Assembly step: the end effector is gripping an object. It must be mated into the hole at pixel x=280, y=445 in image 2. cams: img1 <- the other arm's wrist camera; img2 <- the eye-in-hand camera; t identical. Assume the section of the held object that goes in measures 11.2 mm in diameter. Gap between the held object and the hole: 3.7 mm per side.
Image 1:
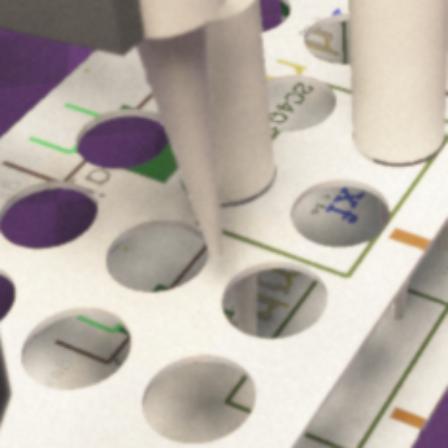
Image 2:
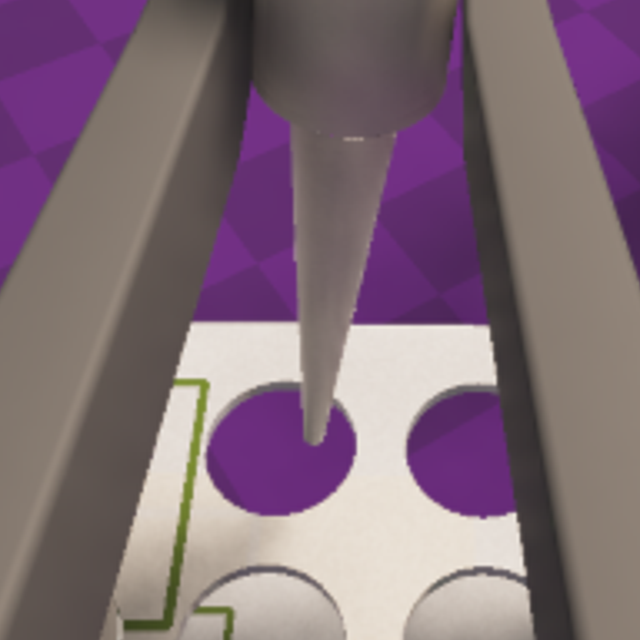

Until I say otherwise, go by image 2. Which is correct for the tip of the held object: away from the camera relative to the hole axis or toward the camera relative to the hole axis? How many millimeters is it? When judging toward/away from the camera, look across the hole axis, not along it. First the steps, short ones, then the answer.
Image 2: leading end at (313, 436), hole at (280, 445)
Image 1: leading end at (216, 253), hole at (274, 299)
Let g be the gap along the axis, d the offset away from image 2's camera, and s the offset to the right in image 2
s ≈ 3.8 mm
In image 2 it looks 0.6 mm out along the axis: 0.57 g + 0.82 d - 0.01 s = 0.6
In image 1 it looks 8.6 mm out along the axis: 0.68 g - 0.33 d - 0.65 s = 8.6
Solving: g = 12.5 mm, d = -7.9 mm
Answer: Toward, 7.9 mm
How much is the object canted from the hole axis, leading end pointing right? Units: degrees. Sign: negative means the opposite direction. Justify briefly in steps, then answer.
Leading end at (313, 436)
50 mm back along its center line: (345, 101)
If it were straight, that would be at (298, 105)
The difference has a component of 47.8 px right
At about 10.83 px/mm, that's 47.8 / 10.83 = 4.4 mm
Its upper end leans asin(4.4 / 50) = 5° that way, so its leading end points left
Answer: -5
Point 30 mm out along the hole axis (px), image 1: (261, 169)
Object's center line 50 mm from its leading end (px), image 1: (166, 16)
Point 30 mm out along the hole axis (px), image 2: (269, 278)
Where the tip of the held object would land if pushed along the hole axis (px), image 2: (316, 501)
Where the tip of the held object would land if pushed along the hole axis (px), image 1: (224, 303)
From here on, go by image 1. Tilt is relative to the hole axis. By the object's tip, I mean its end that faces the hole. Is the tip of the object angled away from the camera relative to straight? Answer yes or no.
yes
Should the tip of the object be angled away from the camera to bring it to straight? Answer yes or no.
no
